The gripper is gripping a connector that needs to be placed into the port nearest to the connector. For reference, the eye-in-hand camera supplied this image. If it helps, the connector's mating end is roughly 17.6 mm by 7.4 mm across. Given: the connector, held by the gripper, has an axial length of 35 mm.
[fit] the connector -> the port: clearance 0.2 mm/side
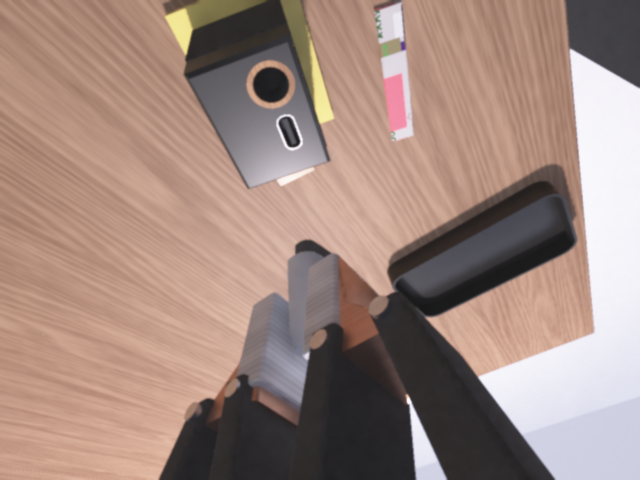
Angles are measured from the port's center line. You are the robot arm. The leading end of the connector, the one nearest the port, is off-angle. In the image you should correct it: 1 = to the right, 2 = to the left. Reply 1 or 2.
2
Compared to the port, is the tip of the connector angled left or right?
Right.
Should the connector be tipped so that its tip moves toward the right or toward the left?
Its tip should move toward the left.
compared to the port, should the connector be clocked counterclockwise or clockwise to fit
clockwise
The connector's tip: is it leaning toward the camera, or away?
toward
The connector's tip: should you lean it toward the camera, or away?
away
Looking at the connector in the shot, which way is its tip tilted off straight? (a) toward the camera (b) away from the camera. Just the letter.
a
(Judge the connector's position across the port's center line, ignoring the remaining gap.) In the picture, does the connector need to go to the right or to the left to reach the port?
It needs to go to the left.
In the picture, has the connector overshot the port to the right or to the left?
It has overshot to the right.
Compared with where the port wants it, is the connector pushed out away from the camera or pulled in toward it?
Pulled in
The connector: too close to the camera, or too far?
Too close
